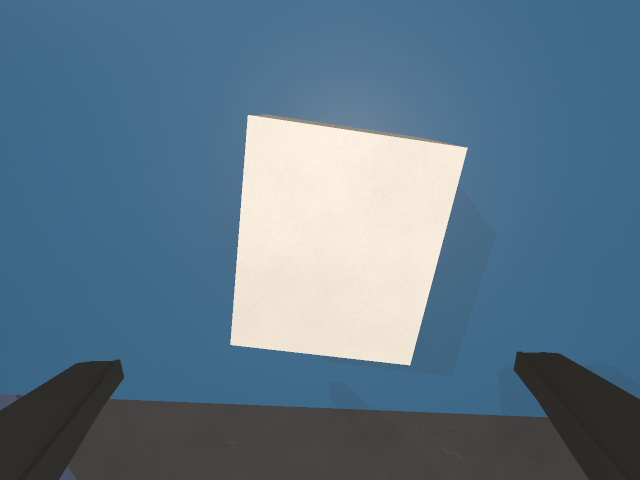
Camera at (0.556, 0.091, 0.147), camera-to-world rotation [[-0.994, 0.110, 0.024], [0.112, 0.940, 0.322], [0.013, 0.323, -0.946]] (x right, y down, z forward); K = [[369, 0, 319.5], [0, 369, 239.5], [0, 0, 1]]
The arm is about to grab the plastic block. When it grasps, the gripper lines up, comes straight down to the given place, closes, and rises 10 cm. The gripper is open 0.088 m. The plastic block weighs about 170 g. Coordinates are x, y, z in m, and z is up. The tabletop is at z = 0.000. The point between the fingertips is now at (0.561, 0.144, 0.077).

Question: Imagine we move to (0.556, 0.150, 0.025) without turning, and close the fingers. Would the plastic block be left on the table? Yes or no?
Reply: No

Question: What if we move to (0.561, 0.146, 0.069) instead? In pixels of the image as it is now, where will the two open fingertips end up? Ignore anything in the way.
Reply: (141, 354) and (497, 347)

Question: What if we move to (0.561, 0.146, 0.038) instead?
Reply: (184, 293) and (452, 288)
